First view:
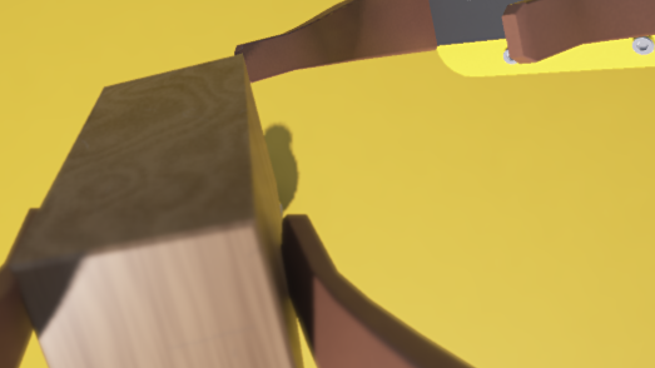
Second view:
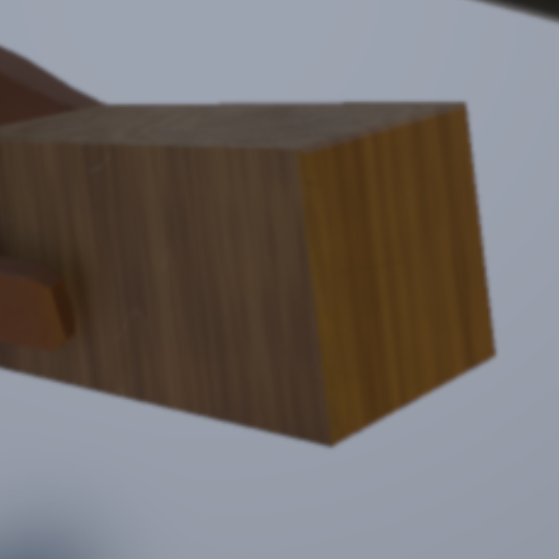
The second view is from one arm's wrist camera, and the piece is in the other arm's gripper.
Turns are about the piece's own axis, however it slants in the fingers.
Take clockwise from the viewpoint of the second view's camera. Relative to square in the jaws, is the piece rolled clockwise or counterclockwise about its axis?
clockwise
